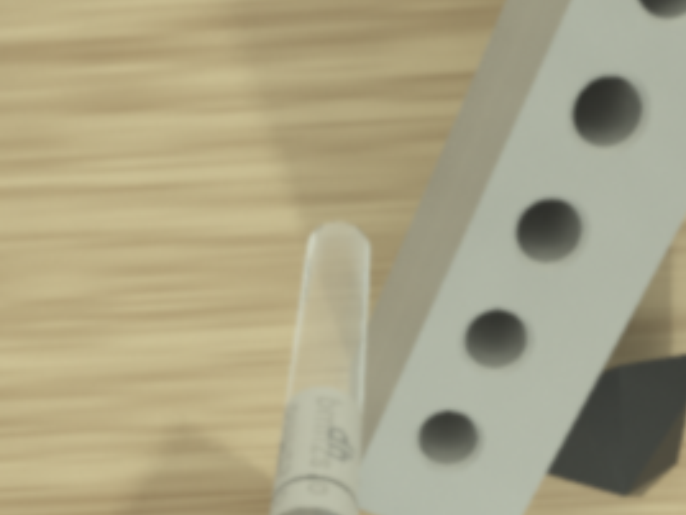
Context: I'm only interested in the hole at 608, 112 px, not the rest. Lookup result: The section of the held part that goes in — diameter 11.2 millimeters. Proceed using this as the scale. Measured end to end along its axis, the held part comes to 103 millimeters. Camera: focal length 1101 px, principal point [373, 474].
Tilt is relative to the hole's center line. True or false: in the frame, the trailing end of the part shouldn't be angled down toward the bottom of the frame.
True
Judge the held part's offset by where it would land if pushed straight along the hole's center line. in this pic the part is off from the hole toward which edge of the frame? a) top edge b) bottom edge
b
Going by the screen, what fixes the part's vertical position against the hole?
Bring it higher
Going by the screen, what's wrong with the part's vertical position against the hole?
It's low
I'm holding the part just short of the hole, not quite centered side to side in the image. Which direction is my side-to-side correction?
Rightward.
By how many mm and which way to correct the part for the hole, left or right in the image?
46.4 mm right
